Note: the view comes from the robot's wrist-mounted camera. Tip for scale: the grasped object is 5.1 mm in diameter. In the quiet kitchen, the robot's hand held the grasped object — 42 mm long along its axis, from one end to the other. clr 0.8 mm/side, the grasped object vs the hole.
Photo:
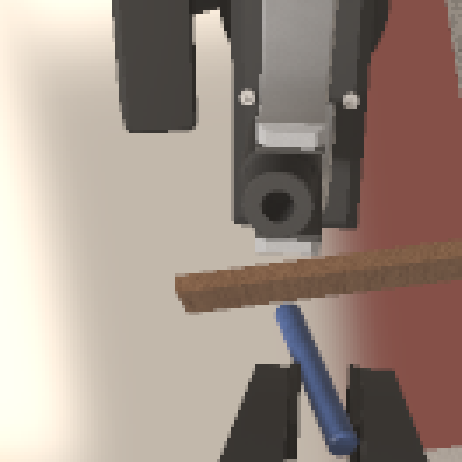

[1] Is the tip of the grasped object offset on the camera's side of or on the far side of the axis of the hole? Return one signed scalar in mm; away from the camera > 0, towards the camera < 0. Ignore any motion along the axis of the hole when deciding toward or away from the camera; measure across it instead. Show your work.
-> Leading end at (287, 312), hole at (278, 206)
Gap along the axis ≈ 17.3 mm
Pushed straight in, it lands at (290, 270)
Its miss has a component of 62.5 px away from the camera
Scale that way ≈ 4.48 px/mm
Offset = 62.5 / 4.48 = 14.0 mm
So: 14.0
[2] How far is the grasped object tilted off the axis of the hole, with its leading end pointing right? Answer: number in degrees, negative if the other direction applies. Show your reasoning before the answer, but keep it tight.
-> Leading end at (287, 312)
30 mm back along its center line: (325, 401)
If it were straight, that would be at (282, 401)
The difference has a component of 43.5 px right
At about 5.88 px/mm, that's 43.5 / 5.88 = 7.4 mm
Its rear end leans asin(7.4 / 30) = 14° that way, so its leading end points left
So: -14
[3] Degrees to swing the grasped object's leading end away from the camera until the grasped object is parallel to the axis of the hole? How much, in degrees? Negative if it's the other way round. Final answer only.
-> 0
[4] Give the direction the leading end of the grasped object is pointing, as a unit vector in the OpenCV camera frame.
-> [-0.21, -0.61, 0.76]
